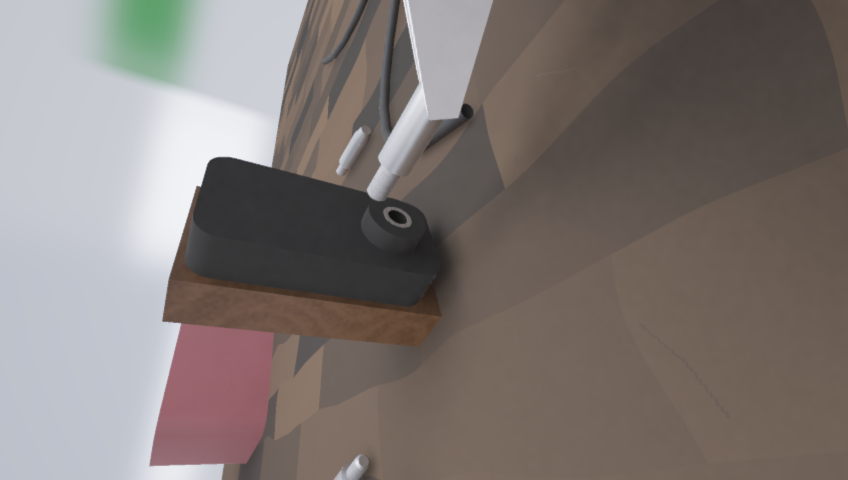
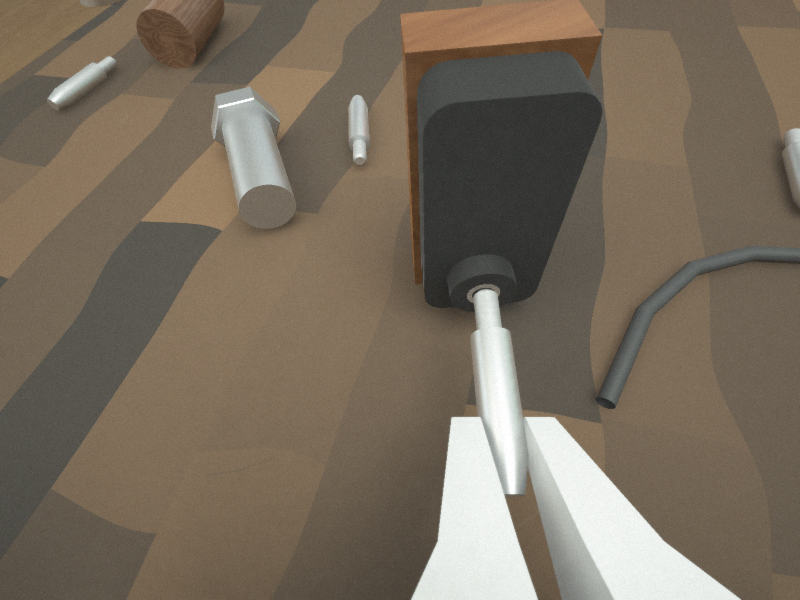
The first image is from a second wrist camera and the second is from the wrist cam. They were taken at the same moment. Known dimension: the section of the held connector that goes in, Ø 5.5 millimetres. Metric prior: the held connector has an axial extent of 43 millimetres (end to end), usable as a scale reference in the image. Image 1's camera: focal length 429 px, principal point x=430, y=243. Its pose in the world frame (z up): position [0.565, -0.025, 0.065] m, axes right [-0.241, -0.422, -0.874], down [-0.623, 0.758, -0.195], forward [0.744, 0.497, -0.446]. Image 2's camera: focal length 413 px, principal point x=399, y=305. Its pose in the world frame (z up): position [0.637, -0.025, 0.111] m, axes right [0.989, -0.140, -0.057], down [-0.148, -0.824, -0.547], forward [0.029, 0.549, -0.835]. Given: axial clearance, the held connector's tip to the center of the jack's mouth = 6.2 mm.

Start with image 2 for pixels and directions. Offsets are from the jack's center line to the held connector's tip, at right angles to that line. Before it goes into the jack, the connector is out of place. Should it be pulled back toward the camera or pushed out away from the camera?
Pushed out

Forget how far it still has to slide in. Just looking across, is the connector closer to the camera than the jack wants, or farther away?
closer

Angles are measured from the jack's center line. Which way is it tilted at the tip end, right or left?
right

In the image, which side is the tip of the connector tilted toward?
Right

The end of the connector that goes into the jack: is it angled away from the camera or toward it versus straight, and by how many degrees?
Toward the camera, 2.4°

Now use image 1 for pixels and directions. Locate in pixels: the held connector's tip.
x=375, y=195

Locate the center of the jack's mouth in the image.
x=397, y=217

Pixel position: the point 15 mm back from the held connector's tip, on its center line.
x=401, y=151

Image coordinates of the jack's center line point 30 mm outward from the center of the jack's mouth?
x=446, y=126

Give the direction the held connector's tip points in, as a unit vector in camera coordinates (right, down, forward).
[-0.50, 0.65, 0.57]

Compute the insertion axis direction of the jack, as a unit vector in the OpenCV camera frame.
[-0.44, 0.70, 0.56]

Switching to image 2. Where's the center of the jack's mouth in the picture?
x=483, y=294

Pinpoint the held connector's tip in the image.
x=485, y=293

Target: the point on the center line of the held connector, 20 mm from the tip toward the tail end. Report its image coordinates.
x=494, y=374

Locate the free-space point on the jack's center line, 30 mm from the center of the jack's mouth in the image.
x=505, y=405

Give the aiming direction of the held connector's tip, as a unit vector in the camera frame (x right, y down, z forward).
[0.00, -0.87, 0.50]

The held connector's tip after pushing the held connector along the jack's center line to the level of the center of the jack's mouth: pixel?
x=480, y=272

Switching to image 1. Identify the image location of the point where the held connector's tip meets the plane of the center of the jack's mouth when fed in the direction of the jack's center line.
x=367, y=213
